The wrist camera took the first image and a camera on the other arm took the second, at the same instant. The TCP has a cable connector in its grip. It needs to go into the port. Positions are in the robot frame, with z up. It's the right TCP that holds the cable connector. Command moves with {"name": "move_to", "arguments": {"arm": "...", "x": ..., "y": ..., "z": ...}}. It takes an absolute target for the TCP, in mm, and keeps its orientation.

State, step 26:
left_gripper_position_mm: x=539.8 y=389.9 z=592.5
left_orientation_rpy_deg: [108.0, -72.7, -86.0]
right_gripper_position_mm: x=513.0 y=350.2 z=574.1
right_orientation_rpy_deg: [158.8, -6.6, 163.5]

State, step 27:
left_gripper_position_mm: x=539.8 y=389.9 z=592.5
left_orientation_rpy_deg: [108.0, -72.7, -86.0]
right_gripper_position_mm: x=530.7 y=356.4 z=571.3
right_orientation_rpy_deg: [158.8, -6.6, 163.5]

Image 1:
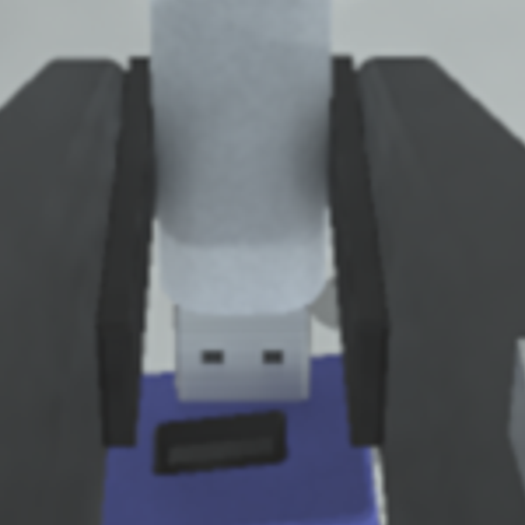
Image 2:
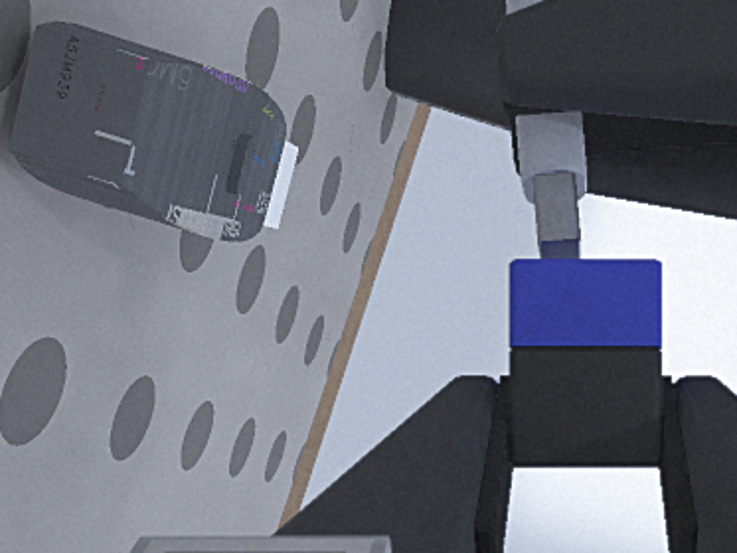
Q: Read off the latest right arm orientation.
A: [158.8, -6.6, 163.5]
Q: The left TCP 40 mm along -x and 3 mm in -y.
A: {"name": "move_to", "arguments": {"arm": "left", "x": 499.8, "y": 386.9, "z": 592.5}}
